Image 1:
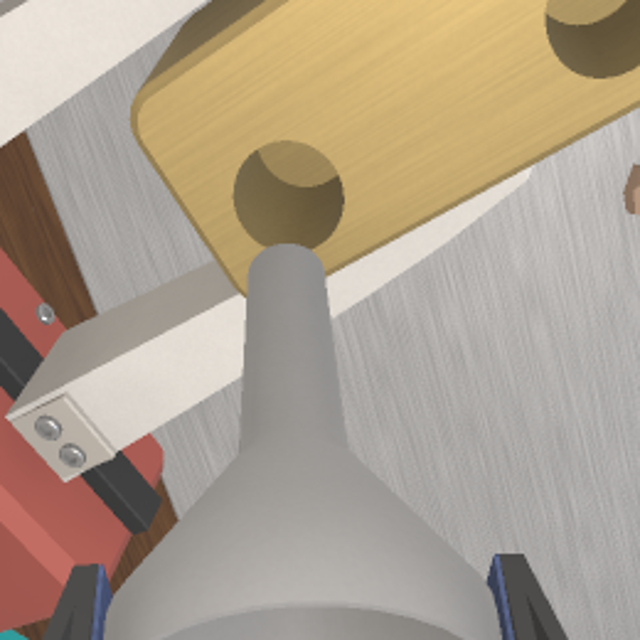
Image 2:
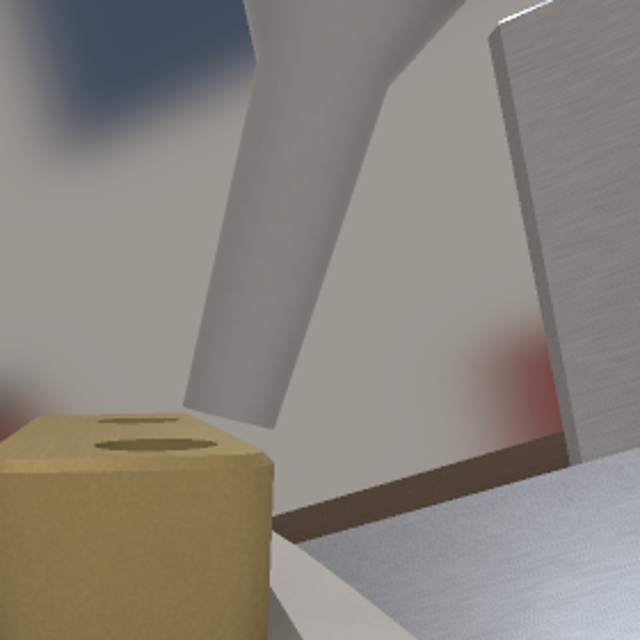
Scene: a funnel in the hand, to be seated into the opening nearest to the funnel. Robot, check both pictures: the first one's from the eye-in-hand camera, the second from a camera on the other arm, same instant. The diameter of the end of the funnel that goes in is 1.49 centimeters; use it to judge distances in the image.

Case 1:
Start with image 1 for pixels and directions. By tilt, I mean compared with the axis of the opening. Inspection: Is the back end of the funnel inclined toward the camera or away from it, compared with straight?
The back end is inclined 11° away from the camera.

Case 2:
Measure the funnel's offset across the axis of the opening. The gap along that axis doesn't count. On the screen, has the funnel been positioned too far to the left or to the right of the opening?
It has been positioned too far to the right.

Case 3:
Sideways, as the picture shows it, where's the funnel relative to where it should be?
Too far right

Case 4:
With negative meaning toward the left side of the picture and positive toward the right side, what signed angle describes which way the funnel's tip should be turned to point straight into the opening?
+10°

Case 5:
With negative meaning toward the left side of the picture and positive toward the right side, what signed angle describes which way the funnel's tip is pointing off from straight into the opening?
-10°

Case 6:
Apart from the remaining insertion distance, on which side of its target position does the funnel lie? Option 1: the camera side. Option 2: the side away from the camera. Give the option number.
2
